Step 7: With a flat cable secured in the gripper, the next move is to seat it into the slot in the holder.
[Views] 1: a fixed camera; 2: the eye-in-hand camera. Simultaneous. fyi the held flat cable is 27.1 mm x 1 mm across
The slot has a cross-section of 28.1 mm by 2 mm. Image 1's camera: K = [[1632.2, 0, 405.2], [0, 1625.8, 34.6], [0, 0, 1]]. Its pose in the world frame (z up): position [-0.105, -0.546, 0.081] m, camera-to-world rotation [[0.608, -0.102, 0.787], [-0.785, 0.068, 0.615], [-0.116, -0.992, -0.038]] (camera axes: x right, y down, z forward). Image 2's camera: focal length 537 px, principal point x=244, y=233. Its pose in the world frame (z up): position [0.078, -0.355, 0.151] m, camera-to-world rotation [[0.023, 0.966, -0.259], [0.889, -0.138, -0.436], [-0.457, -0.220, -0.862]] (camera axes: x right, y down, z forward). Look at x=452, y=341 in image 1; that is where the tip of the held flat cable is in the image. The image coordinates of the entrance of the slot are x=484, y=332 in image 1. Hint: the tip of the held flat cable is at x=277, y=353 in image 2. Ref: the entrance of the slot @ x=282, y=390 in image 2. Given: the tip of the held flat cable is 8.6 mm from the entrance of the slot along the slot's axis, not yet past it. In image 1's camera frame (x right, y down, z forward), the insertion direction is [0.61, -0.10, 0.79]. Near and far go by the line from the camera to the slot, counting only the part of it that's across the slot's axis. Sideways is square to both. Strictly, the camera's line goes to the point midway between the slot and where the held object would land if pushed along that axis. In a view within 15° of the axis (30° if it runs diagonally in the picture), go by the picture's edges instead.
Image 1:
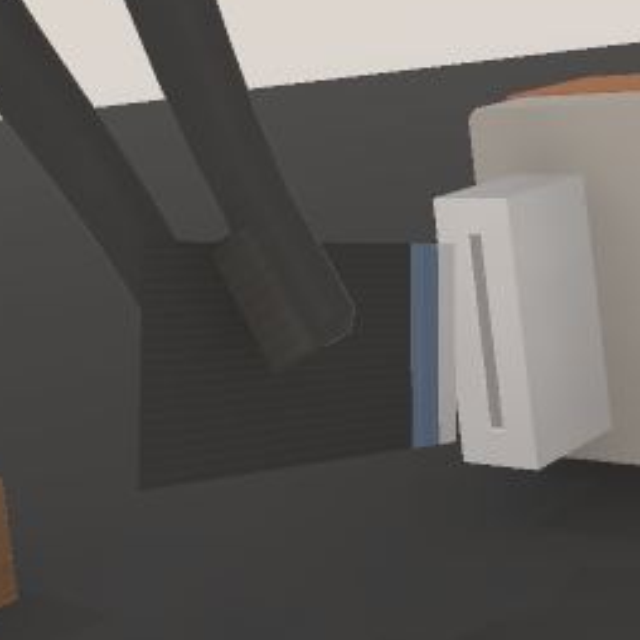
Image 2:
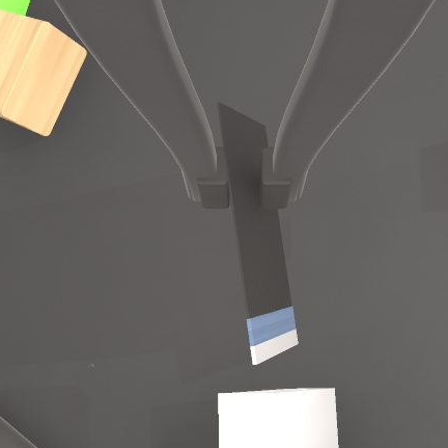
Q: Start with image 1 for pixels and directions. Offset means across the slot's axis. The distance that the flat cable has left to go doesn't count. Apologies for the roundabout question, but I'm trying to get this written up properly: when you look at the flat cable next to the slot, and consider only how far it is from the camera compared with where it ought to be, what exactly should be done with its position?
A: Move it farther from the camera

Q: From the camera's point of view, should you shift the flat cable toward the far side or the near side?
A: The far side
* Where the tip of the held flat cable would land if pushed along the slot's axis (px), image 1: x=487, y=326

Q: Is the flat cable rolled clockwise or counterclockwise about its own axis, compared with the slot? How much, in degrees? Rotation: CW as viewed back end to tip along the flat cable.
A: 1° counterclockwise

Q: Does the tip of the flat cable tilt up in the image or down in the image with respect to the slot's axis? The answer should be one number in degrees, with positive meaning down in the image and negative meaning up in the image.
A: +11

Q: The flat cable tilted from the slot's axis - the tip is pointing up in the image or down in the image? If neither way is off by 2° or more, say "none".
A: Down

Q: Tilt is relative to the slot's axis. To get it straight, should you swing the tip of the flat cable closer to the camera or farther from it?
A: closer
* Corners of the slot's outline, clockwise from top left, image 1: x=467, y=235, x=479, y=235, x=501, y=429, x=490, y=428
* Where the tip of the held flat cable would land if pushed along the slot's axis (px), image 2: x=279, y=390
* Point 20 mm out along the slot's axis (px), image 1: x=399, y=369
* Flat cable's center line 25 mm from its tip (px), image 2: x=262, y=250

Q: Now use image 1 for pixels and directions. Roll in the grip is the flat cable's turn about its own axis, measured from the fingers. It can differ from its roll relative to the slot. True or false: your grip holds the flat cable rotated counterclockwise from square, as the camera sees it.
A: False

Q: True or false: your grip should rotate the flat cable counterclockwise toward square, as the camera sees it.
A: True

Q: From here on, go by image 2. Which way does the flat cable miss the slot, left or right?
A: left

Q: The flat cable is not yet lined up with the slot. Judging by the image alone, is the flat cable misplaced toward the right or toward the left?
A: Toward the left
